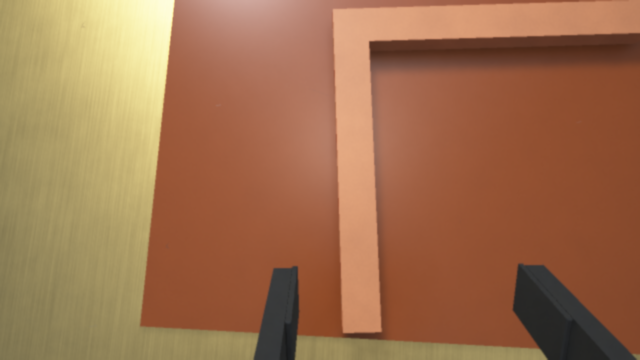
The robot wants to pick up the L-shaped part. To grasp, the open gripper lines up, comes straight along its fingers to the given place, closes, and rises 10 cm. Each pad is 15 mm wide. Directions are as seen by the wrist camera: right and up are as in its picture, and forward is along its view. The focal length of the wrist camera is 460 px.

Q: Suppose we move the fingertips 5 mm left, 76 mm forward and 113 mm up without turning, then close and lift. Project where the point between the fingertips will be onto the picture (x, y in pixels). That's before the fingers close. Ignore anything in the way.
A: [364, 2]

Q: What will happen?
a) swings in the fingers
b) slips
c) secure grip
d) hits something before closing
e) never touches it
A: e
